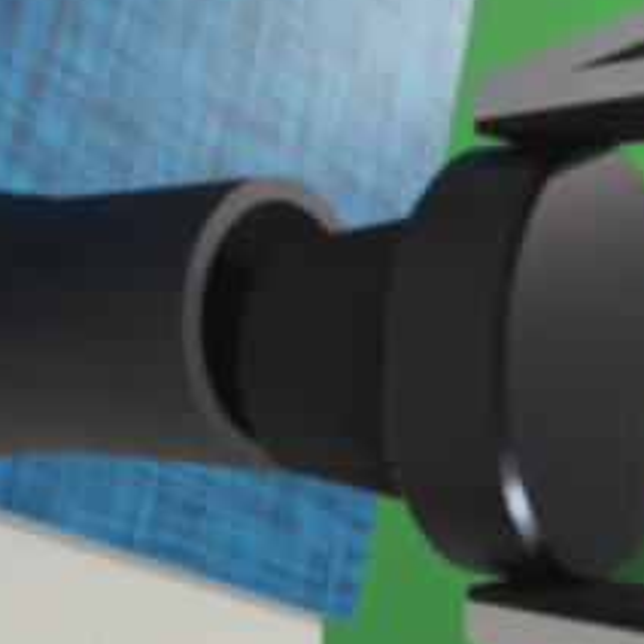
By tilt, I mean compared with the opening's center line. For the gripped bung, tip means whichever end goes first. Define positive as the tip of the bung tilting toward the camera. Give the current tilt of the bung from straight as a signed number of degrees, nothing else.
3

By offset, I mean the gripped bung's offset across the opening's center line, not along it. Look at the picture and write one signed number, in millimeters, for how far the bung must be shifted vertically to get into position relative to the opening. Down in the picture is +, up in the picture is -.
-3.8 mm

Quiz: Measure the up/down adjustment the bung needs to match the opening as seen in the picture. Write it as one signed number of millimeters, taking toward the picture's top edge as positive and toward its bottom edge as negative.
+3.8 mm

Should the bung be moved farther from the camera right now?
Yes

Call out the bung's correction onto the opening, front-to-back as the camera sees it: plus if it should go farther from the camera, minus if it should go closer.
+10.9 mm
